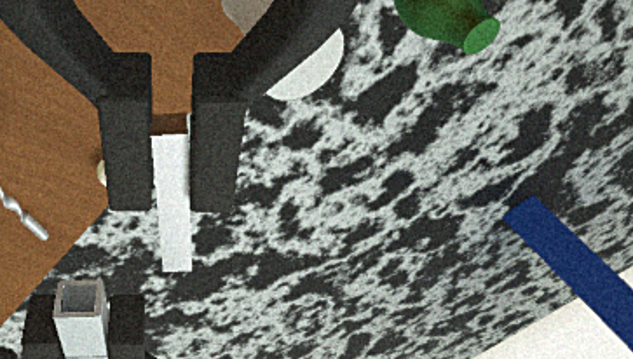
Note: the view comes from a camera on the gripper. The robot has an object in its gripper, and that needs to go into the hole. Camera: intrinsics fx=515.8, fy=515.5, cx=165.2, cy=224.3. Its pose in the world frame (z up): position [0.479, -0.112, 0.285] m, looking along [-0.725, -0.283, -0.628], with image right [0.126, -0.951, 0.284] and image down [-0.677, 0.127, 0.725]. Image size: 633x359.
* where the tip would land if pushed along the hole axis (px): (176, 265)
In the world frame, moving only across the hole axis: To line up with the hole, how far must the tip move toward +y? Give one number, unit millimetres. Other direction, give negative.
26.3
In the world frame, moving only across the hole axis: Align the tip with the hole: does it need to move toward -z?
no
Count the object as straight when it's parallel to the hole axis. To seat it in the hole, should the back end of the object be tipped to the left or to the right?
right
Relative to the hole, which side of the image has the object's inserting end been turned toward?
Right
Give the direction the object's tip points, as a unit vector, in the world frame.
[-0.98, -0.17, 0.05]
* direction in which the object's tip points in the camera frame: [0.05, 0.68, 0.73]
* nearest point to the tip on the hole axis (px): (77, 292)
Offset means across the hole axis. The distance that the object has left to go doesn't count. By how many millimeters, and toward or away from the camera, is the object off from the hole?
6.6 mm away from the camera.
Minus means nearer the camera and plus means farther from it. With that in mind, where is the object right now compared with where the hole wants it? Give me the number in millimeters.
+6.6 mm
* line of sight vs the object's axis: 39 deg
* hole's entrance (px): (78, 298)
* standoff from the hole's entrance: 2.1 mm
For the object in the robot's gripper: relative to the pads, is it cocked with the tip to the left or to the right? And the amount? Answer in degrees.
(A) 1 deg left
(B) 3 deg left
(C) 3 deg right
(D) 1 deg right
C
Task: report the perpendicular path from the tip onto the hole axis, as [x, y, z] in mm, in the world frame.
[-3.2, 26.3, 2.8]
